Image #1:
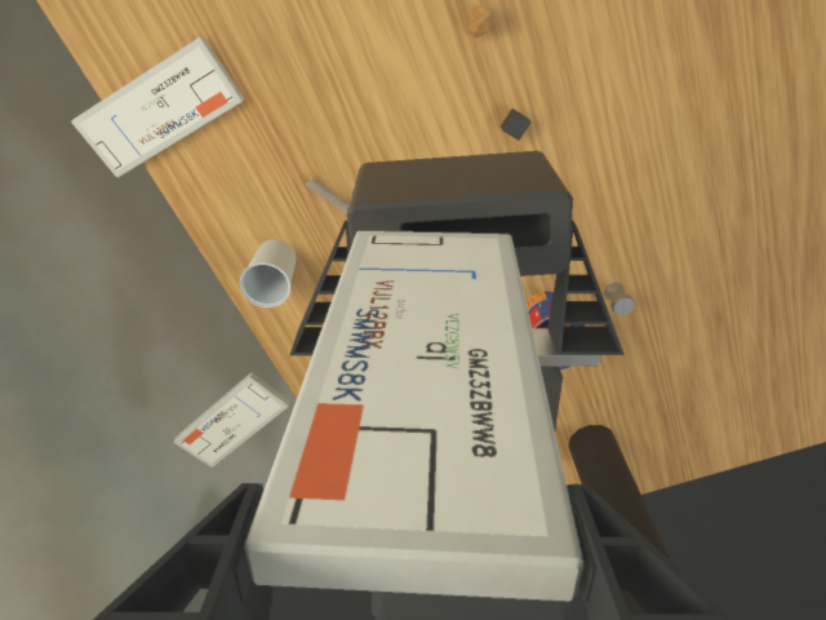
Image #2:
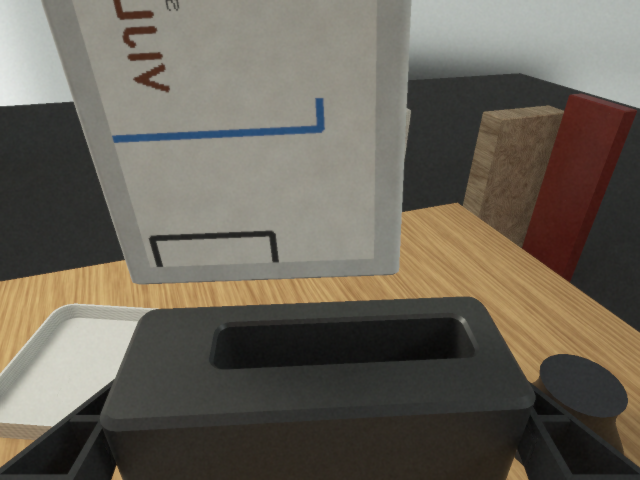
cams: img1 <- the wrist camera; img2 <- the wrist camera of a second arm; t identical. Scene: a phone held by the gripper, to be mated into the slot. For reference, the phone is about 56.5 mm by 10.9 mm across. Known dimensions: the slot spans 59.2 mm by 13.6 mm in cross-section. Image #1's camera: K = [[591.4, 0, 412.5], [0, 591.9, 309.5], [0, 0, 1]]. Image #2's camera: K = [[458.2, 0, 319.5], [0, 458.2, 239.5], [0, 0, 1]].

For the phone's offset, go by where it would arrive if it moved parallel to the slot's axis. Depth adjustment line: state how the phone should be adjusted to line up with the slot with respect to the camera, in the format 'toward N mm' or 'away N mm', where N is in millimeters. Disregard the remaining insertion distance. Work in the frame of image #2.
toward 4 mm
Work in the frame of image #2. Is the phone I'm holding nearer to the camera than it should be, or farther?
It's farther than it should be.
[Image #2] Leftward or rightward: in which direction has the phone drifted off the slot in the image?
Leftward
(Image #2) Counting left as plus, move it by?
-17 mm
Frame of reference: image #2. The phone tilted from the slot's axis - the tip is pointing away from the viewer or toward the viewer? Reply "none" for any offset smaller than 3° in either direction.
none
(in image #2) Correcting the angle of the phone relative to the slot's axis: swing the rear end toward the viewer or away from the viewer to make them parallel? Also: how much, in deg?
0°
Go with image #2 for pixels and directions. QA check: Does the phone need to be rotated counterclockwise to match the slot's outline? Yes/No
Yes
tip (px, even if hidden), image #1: [433, 245]
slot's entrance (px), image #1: [475, 235]
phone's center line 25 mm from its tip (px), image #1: [431, 275]
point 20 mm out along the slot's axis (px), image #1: [480, 256]
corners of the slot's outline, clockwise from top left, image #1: [399, 224], [551, 214], [549, 246], [402, 255]
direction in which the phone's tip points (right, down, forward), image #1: [0.06, -0.50, 0.86]
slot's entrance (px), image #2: [344, 339]
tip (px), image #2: [266, 268]
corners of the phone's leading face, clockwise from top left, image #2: [150, 261], [389, 252], [394, 274], [137, 284]
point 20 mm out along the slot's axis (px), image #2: [346, 268]
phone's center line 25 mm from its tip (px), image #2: [252, 160]
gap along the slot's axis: 18 mm
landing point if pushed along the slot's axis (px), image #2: [271, 328]
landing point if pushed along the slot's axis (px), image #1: [432, 226]
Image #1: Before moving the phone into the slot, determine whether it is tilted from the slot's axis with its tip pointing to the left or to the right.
right
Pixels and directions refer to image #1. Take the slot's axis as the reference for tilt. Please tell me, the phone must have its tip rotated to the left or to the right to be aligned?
To the left.
